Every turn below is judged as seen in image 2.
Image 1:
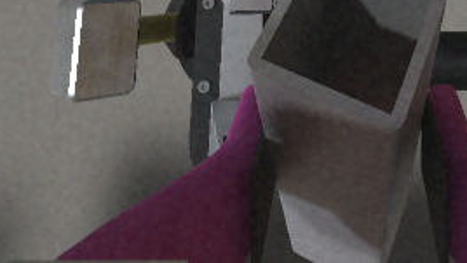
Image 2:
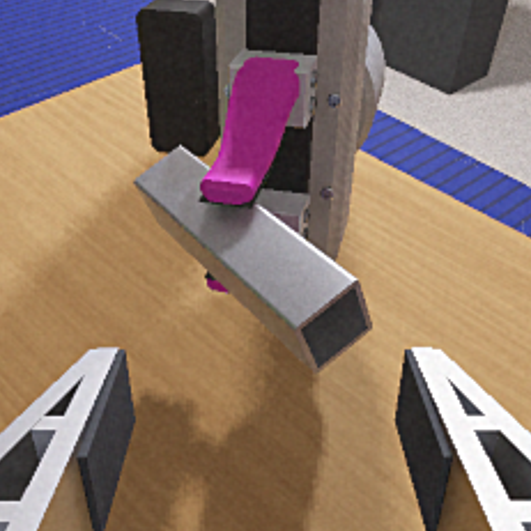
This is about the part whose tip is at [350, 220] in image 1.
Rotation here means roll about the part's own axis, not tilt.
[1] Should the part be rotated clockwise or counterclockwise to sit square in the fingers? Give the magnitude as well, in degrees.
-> 23° clockwise
